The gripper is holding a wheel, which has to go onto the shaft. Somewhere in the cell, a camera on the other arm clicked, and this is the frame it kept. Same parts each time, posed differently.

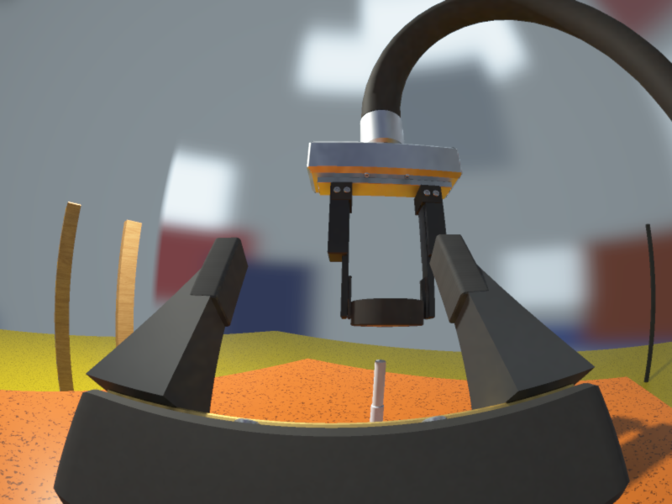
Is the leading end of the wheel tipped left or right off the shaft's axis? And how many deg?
2° right
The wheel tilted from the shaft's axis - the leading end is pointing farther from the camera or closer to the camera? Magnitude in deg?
8° closer

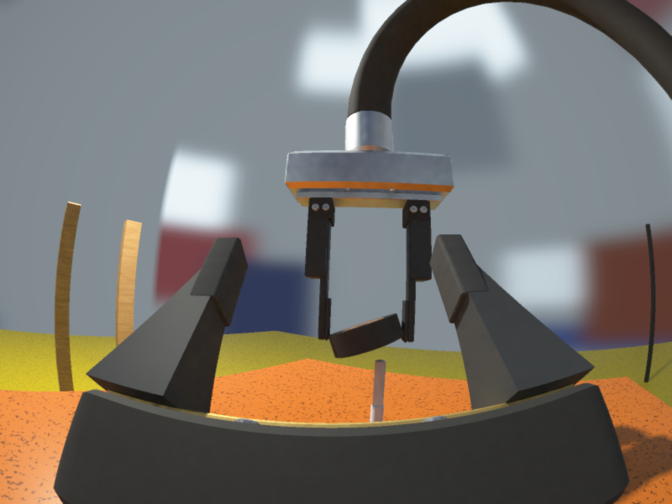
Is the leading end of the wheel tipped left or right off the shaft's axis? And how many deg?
20° right
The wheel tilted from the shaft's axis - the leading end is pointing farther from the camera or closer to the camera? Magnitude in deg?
2° closer

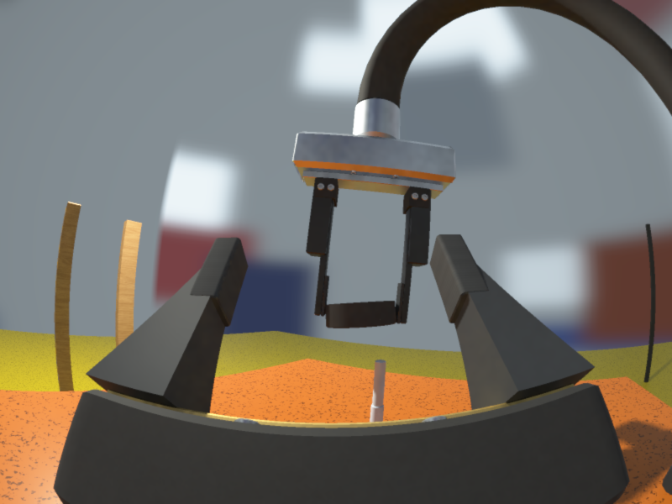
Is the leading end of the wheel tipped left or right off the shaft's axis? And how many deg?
5° right
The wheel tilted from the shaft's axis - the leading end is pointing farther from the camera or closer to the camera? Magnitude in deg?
3° closer
